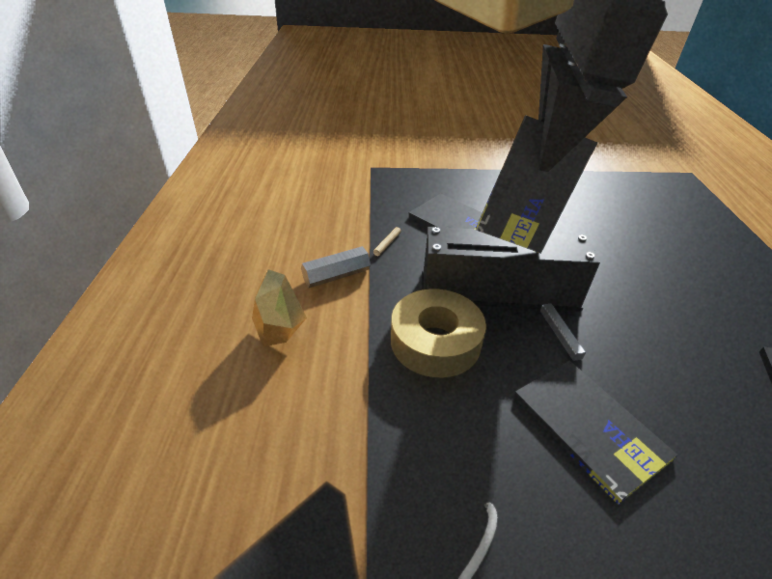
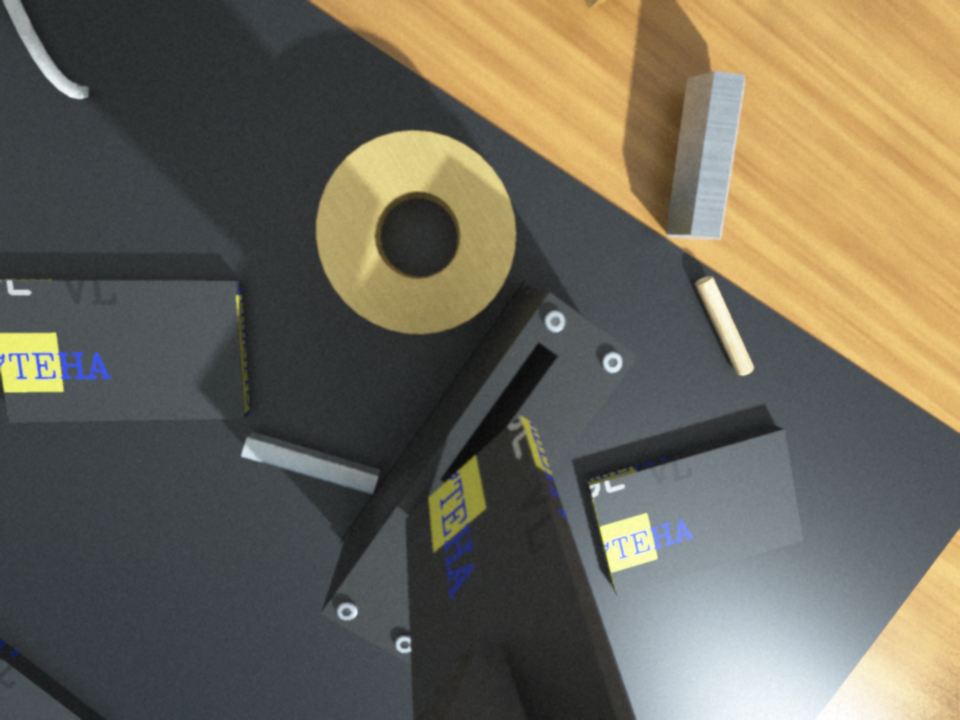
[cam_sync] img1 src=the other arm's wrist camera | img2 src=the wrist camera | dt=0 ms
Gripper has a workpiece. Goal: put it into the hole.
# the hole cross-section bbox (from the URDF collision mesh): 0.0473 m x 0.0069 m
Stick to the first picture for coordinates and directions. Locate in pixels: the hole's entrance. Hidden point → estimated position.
(482, 247)

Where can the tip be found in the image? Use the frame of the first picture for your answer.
(508, 240)

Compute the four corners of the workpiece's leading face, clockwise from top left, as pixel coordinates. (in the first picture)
(475, 228), (539, 251), (541, 253), (476, 230)

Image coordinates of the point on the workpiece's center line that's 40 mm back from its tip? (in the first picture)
(535, 183)

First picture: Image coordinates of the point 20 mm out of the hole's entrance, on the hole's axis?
(487, 222)

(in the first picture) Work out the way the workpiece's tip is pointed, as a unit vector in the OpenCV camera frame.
[-0.32, 0.86, 0.40]

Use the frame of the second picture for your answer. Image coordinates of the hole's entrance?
(498, 418)

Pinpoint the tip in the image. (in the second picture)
(467, 473)

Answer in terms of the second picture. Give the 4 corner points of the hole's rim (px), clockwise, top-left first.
(538, 341), (558, 356), (459, 492), (439, 479)

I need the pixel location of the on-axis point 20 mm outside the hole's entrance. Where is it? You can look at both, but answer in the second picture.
(507, 441)

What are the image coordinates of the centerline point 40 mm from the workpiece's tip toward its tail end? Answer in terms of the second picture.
(490, 611)

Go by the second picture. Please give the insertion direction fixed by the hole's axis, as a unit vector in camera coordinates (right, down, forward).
[-0.08, -0.18, 0.98]

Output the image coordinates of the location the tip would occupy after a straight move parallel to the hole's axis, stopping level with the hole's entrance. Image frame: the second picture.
(465, 464)

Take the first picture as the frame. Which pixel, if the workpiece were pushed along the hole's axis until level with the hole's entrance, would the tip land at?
(506, 249)

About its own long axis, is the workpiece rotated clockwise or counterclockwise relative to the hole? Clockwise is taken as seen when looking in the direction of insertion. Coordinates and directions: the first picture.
clockwise

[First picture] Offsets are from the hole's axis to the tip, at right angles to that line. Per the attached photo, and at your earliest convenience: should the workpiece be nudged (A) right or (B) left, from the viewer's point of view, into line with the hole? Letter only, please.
B

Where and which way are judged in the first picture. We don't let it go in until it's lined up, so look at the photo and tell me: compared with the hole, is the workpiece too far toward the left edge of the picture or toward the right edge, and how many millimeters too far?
Toward the right edge, 15.4 mm

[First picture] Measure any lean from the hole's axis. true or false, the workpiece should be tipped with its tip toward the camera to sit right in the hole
false

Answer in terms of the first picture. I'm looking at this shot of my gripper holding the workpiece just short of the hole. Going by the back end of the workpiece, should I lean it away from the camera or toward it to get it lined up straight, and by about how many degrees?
Toward the camera, 20.6°

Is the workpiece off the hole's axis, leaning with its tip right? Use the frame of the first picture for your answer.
no

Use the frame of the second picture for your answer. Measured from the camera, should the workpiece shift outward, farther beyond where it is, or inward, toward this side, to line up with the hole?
Inward

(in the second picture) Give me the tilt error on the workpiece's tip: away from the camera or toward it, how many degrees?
Toward the camera, 23.6°

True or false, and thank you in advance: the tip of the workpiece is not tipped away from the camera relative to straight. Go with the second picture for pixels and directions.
True

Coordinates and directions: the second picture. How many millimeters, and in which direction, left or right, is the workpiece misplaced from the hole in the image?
11.9 mm, left
